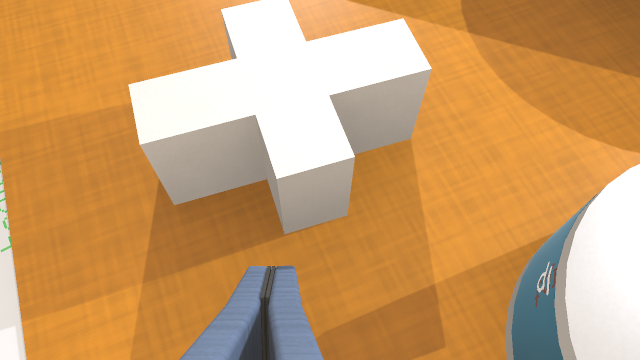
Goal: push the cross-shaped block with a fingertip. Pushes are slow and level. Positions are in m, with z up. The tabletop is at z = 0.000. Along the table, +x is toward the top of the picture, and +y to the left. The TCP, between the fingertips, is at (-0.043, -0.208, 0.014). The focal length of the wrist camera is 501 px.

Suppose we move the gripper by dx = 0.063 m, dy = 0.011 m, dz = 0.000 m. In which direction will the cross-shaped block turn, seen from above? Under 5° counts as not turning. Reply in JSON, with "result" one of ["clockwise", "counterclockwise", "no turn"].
{"result": "clockwise"}

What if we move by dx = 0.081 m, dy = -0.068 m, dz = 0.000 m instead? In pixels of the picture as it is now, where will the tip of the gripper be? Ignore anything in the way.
(504, 50)

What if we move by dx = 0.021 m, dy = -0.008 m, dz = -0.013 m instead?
(307, 249)
